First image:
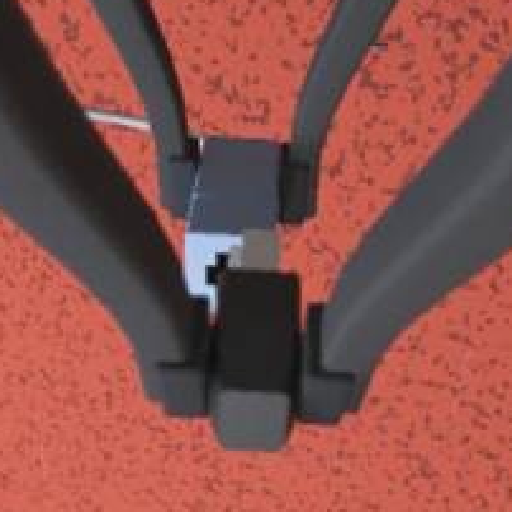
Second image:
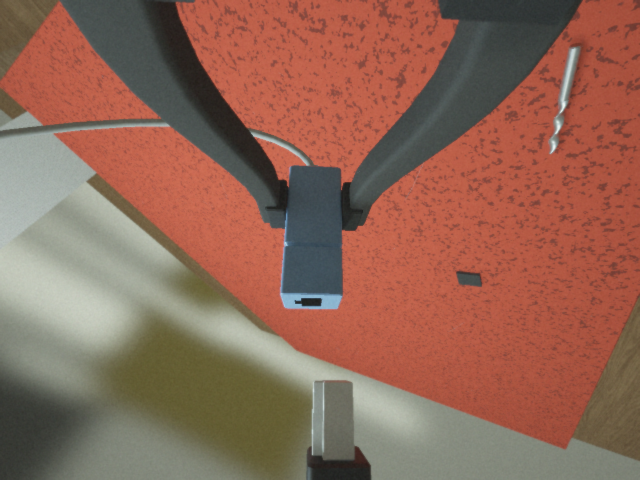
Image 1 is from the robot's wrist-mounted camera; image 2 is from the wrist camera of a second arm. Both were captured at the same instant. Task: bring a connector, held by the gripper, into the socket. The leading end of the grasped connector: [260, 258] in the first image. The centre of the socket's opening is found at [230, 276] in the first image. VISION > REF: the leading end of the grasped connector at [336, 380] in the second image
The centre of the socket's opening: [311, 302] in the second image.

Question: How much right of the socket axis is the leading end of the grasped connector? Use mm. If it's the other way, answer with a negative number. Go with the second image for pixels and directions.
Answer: 7.3
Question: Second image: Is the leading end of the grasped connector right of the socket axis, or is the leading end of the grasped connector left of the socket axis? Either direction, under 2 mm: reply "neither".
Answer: Right
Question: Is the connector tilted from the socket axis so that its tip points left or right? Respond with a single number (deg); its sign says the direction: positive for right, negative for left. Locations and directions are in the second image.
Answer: 0.0
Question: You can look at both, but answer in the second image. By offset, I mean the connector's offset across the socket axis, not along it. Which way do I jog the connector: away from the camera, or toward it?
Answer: away
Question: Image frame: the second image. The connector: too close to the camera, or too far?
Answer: Too close
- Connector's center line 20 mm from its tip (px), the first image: [257, 328]
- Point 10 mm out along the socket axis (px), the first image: [228, 302]
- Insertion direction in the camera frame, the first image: [0.01, -0.71, 0.70]
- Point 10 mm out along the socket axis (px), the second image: [310, 333]
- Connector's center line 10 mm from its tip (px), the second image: [336, 428]
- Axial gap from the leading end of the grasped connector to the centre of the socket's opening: 23.9 mm
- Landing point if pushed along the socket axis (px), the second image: [335, 286]
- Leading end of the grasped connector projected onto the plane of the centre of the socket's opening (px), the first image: [264, 195]
